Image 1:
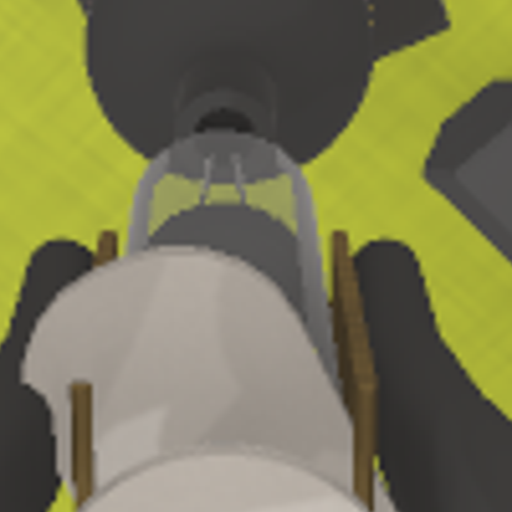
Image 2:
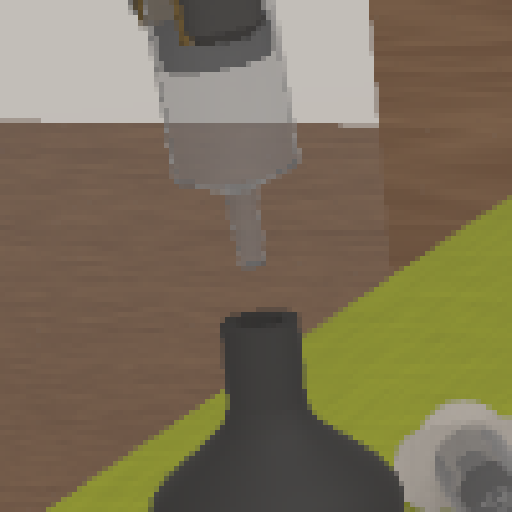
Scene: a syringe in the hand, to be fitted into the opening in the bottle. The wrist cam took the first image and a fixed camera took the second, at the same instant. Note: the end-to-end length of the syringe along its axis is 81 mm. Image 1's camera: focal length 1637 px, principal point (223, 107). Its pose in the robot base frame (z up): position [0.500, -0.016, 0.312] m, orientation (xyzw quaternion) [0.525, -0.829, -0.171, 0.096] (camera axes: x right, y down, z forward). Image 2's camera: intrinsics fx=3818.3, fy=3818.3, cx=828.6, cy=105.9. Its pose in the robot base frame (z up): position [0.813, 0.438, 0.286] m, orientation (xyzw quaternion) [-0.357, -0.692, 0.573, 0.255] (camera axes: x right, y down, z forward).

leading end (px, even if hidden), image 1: (223, 166)
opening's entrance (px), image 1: (224, 137)
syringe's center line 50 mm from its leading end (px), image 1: (223, 379)
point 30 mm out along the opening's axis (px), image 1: (218, 257)
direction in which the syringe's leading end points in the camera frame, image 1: [0.00, -0.32, 0.95]
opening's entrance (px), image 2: (259, 320)
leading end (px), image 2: (252, 264)
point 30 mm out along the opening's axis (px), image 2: (242, 127)
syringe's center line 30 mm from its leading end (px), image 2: (220, 71)
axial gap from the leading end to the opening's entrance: 0.0087 m
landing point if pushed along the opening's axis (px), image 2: (258, 320)
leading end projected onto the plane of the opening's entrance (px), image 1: (224, 135)
